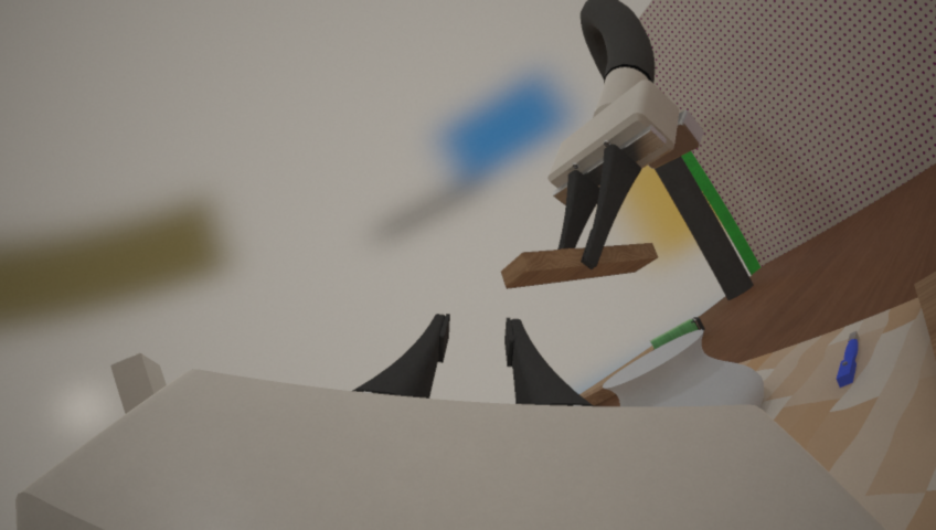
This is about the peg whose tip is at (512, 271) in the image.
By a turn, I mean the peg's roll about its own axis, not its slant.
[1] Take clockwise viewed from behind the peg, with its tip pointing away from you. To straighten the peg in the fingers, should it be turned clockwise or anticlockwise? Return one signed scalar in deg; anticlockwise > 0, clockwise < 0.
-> 8
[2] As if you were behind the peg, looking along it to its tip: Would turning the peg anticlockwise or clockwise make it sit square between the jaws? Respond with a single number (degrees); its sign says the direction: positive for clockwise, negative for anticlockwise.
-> -8
